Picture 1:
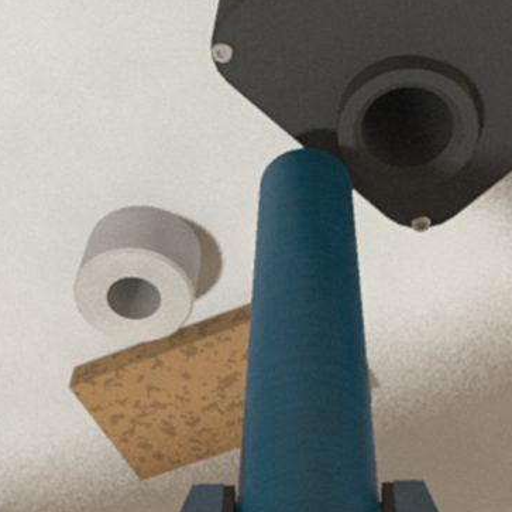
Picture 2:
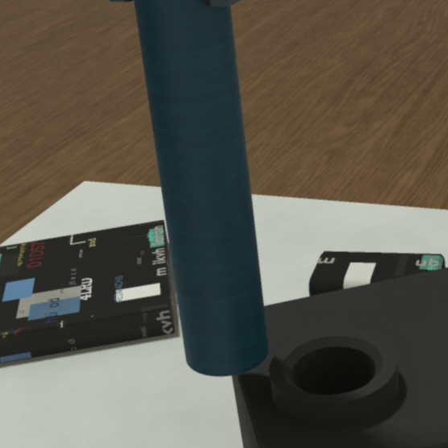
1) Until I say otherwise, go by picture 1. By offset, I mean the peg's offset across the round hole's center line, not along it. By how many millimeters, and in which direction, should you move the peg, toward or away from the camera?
10 mm toward the camera
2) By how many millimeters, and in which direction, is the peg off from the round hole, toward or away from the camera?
10 mm away from the camera
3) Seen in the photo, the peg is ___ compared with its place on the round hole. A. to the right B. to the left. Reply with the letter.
B
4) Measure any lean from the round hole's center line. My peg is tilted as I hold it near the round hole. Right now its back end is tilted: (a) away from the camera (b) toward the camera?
b
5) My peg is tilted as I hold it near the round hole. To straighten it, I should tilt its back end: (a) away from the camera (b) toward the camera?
a
